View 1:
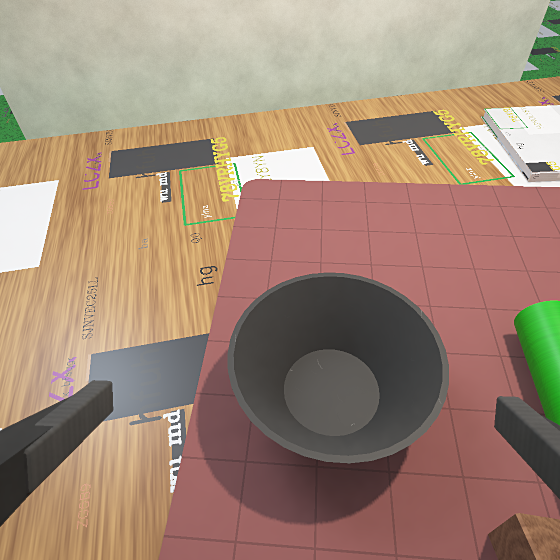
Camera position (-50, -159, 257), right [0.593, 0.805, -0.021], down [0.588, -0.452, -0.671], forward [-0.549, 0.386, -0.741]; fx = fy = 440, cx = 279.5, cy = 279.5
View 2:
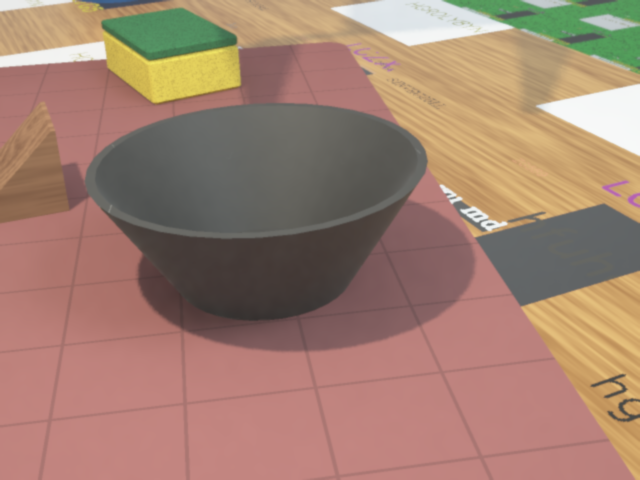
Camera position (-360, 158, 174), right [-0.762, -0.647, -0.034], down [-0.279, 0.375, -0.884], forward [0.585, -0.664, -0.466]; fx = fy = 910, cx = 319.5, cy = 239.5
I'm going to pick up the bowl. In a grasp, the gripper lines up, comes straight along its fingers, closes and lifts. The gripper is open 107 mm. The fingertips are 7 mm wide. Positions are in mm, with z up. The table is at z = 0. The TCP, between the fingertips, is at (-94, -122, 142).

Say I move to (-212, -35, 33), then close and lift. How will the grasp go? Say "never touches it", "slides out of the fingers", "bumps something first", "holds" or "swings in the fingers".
bumps something first

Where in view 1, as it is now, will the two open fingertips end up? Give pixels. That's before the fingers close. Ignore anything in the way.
(215, 277) and (371, 281)

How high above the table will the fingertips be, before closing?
33 mm

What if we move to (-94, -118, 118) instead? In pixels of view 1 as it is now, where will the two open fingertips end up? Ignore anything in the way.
(148, 423) and (477, 437)

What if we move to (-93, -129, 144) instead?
(91, 410) and (486, 427)

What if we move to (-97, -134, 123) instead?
(92, 440) and (441, 456)

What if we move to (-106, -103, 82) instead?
(189, 419) and (449, 430)

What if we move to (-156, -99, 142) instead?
(110, 245) and (391, 252)

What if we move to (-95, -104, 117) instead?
(184, 402) and (501, 415)
